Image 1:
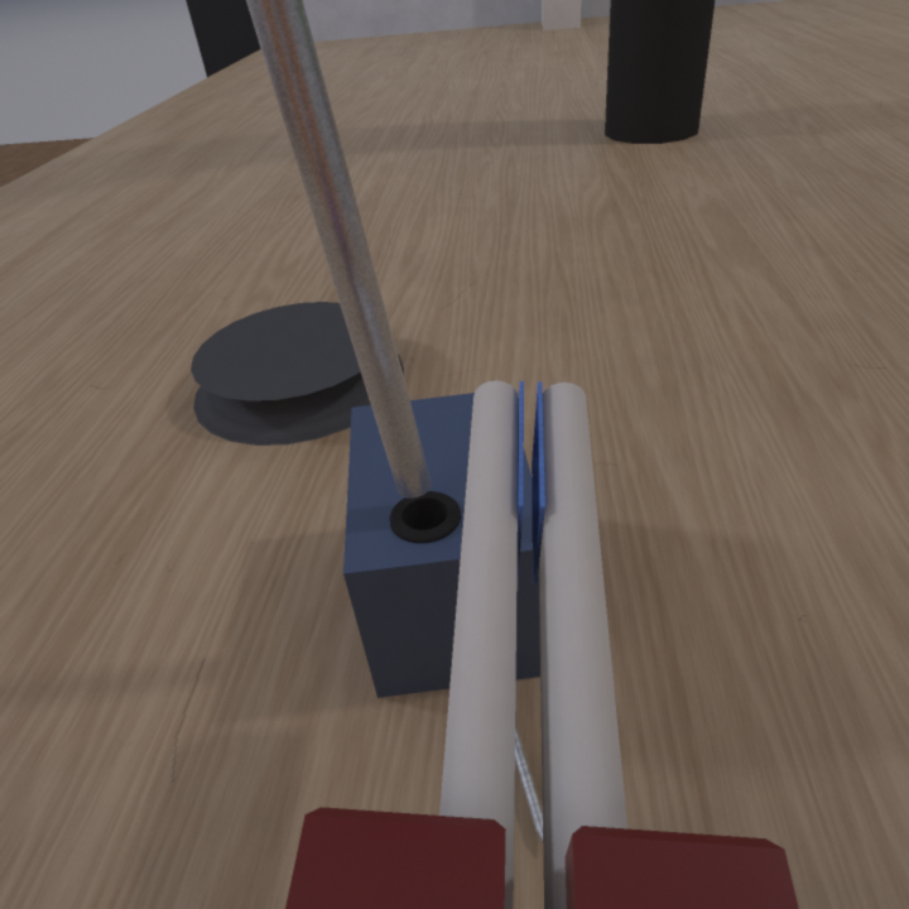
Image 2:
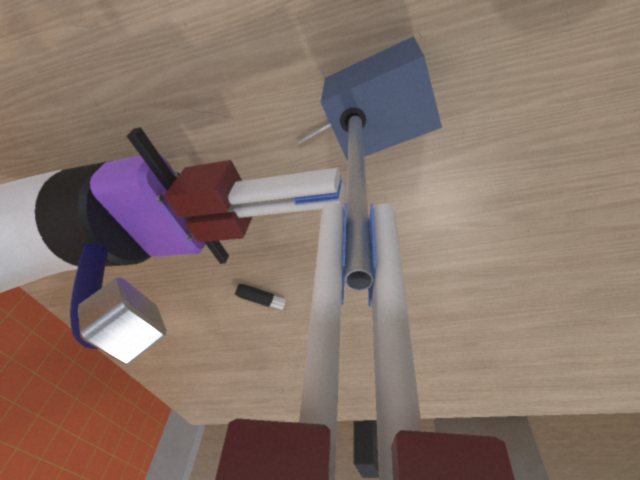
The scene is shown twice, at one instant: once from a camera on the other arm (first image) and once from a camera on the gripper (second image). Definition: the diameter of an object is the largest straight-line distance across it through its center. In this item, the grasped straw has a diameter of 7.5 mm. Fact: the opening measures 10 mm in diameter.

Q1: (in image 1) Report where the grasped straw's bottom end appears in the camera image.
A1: (414, 486)
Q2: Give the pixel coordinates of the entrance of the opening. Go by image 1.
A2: (424, 513)
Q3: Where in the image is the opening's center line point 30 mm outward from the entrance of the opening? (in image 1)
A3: (407, 399)
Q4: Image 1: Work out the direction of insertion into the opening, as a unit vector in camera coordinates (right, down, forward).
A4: [0.08, 0.78, 0.62]
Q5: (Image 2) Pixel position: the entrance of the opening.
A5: (353, 121)
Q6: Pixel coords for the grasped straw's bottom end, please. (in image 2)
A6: (355, 122)
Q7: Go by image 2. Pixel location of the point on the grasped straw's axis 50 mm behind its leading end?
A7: (356, 155)
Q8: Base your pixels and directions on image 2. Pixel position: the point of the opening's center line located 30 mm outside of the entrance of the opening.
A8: (352, 144)
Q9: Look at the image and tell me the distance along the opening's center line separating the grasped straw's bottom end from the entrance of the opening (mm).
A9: 6.4 mm
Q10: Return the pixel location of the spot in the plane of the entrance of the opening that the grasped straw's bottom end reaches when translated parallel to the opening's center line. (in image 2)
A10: (355, 117)
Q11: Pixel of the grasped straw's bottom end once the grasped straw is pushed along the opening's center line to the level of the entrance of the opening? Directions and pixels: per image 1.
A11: (418, 508)
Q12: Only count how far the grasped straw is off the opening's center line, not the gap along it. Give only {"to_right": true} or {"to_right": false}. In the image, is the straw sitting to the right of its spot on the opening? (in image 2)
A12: {"to_right": true}
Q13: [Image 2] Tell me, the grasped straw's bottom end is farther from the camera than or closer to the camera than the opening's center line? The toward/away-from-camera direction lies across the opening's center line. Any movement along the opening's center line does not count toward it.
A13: closer
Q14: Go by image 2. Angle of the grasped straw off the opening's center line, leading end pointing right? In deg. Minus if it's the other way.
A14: 0
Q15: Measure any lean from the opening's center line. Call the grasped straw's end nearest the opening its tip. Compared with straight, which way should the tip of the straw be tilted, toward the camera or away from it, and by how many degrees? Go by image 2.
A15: Toward the camera, 6°
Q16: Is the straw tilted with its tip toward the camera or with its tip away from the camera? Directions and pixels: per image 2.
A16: It's tilted 6° with its tip away from the camera.
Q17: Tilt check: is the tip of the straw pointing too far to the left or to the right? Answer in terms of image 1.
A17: right
